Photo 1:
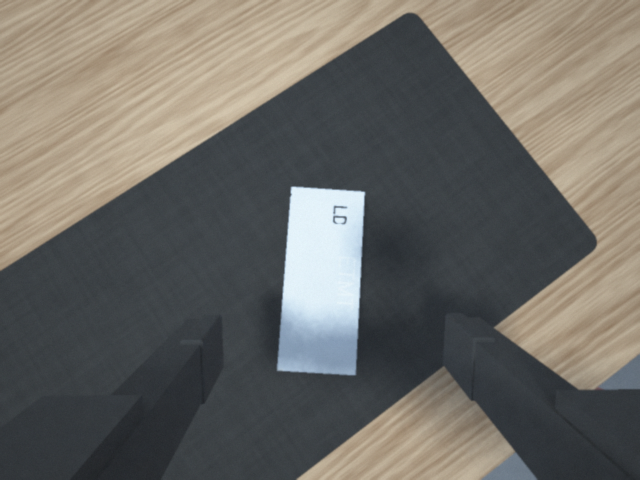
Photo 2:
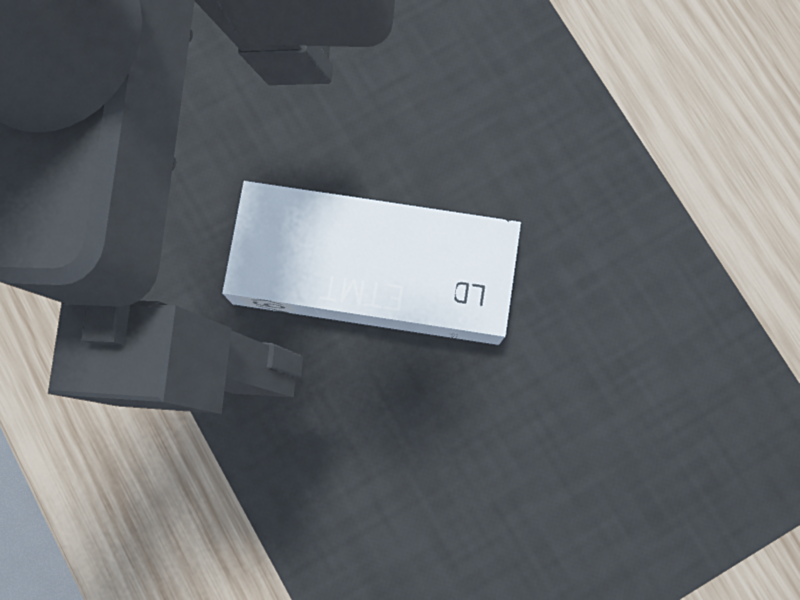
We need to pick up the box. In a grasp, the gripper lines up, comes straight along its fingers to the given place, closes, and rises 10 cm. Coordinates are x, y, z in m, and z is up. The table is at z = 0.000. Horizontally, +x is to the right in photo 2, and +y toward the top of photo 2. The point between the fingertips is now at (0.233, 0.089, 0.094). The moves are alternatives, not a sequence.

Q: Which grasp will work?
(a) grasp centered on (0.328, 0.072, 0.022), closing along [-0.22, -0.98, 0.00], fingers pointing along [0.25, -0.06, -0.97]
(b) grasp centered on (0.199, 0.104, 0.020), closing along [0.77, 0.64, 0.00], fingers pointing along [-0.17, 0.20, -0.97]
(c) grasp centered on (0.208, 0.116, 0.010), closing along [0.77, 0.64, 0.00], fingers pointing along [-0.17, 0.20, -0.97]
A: (a)

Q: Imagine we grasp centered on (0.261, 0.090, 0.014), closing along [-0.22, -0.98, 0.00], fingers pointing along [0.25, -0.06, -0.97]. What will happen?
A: It's held firmly, and lifts cleanly.
